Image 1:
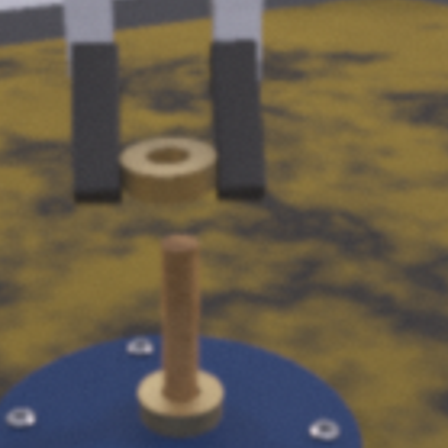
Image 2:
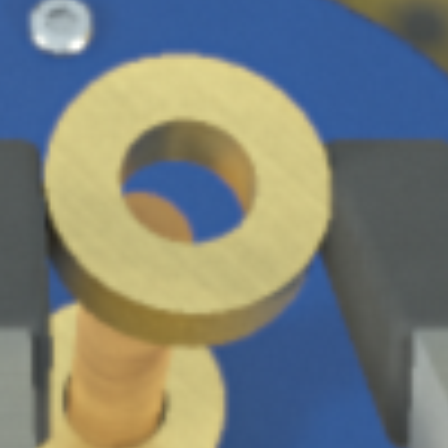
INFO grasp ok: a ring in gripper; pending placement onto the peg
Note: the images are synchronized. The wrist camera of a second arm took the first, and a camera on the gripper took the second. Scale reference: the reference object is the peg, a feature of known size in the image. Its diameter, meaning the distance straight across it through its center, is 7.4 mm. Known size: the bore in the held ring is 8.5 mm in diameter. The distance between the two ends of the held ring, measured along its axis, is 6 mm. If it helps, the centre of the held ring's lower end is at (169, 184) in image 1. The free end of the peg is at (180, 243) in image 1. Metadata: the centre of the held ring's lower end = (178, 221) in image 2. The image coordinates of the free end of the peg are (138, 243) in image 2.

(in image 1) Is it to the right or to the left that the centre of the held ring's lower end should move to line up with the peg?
Right
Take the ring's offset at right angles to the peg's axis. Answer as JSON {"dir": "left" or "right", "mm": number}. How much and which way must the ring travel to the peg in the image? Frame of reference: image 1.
{"dir": "right", "mm": 1.9}
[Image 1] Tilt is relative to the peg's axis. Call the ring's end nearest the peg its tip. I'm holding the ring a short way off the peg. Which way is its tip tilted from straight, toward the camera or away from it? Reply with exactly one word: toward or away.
away
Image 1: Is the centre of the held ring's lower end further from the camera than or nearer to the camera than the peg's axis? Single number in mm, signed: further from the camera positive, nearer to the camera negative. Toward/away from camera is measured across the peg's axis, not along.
2.7
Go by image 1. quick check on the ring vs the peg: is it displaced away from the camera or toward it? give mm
away from the camera, 2.7 mm
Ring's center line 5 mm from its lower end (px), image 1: (168, 159)
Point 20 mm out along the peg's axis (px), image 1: (180, 141)
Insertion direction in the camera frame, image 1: [0.00, 0.87, 0.50]
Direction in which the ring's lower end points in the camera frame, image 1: [0.04, 0.84, 0.55]
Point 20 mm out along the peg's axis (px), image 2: (157, 120)
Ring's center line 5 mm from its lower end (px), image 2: (187, 185)
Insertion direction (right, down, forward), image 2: [0.00, 0.45, 0.89]
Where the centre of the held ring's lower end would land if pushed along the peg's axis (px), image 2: (166, 281)
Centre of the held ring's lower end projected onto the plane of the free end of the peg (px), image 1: (170, 237)
